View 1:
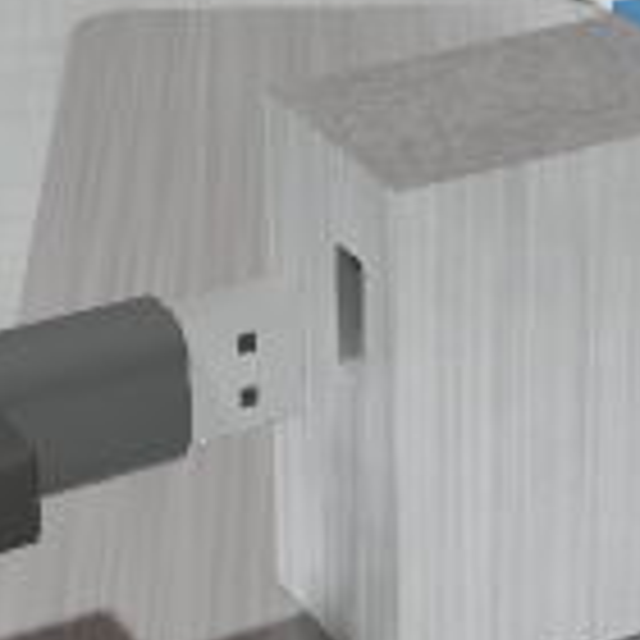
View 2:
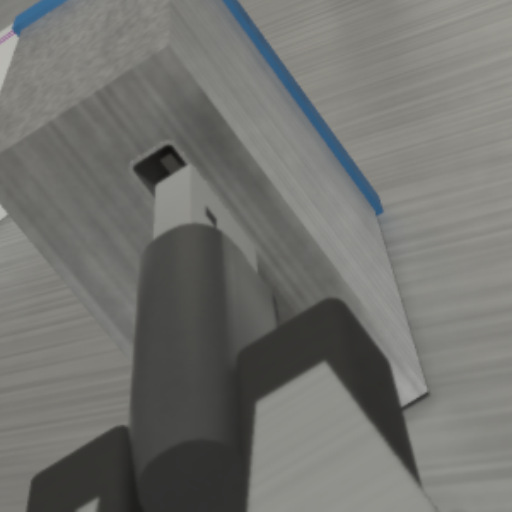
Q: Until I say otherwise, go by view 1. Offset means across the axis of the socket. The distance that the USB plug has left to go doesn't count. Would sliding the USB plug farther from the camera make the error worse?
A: No
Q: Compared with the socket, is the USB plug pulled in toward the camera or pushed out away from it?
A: Pulled in
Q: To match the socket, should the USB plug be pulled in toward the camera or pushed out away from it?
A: Pushed out
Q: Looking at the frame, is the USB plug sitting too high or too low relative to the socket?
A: Too low
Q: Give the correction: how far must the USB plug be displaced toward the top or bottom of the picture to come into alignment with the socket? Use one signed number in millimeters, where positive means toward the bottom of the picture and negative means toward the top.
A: -1.2 mm
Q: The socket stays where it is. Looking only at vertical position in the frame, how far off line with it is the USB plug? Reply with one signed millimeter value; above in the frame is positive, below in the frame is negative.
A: -1.2 mm
